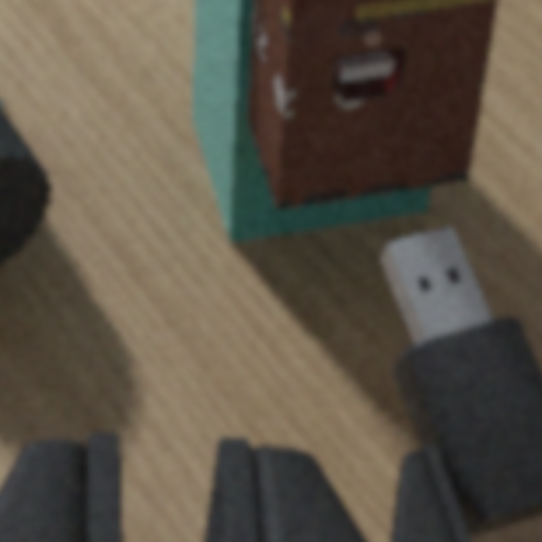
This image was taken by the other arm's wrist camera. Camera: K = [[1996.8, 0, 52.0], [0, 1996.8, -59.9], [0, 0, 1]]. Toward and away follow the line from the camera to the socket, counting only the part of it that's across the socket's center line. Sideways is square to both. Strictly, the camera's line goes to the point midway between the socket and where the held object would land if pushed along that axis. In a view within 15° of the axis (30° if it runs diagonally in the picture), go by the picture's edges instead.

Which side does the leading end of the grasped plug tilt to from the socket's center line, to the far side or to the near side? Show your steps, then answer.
If it were straight, the grasped plug would be seen about 54° from end-on
It's seen about 74° from end-on
Its rear end leans 74 - 54 = 20° to the far side, so its leading end points to the near side
Final answer: near side
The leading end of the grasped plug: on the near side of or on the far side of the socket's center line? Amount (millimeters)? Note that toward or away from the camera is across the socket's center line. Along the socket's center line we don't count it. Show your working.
Leading end at [413, 246], socket at [368, 75]
Gap along the axis ≈ 23.5 mm
Pushed straight in, it lands at [356, 100]
Its miss has a component of 18.2 px to the far side
Scale that way ≈ 5.28 px/mm
Offset = 18.2 / 5.28 = 3.4 mm
Final answer: far side, 3.4 mm
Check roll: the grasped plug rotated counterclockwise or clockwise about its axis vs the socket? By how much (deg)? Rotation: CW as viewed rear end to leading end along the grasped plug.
clockwise, 1°
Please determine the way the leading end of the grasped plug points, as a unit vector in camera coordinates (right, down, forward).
[-0.29, -0.83, 0.47]
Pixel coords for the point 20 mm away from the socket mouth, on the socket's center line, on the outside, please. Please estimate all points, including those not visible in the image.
[417, 198]
